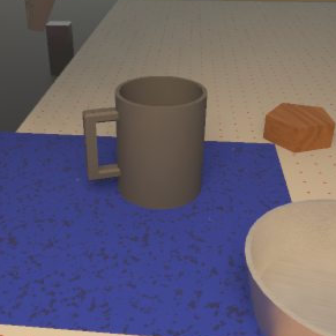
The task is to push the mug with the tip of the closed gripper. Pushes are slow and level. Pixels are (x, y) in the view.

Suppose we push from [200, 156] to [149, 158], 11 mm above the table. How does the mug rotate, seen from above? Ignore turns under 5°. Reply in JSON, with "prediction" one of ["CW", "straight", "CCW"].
{"prediction": "CCW"}
